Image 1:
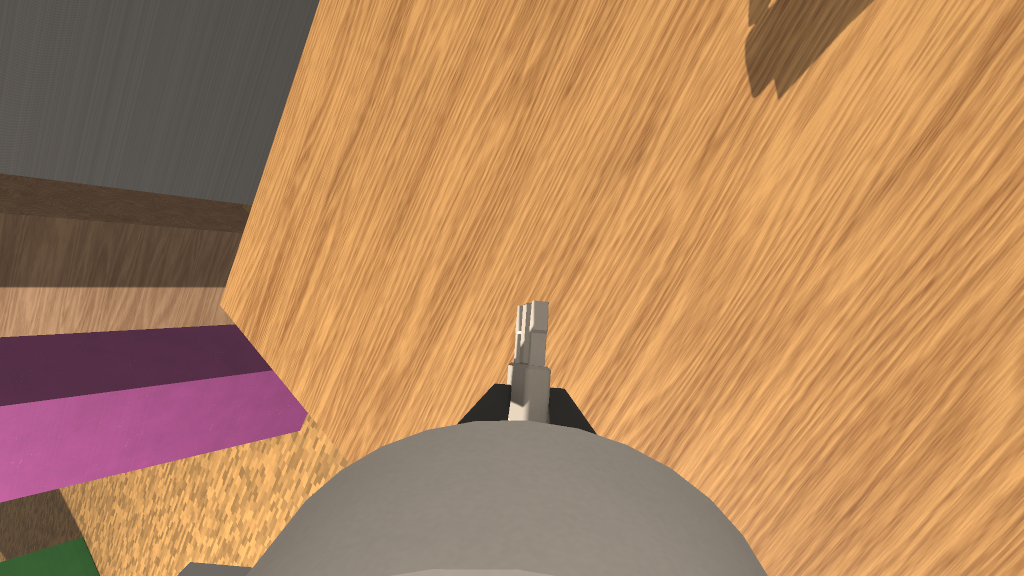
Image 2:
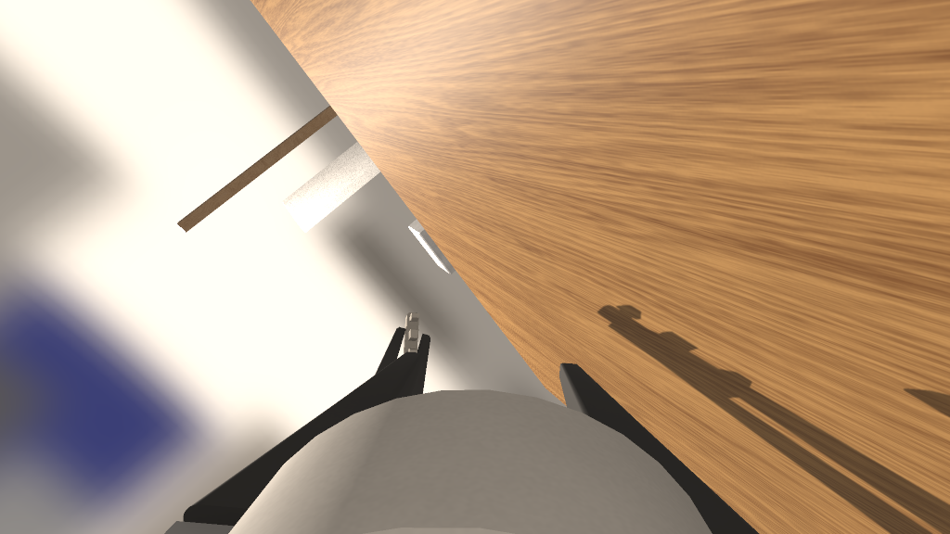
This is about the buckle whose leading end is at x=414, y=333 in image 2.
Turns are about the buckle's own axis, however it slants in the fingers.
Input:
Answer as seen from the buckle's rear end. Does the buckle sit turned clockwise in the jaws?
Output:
yes
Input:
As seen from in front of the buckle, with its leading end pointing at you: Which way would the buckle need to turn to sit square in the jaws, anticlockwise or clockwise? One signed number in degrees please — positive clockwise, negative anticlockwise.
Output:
13
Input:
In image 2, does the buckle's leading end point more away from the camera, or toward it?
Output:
toward
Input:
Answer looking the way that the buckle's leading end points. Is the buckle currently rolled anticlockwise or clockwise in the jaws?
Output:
clockwise
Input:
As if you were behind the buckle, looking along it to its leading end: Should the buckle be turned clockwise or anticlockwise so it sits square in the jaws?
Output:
anticlockwise
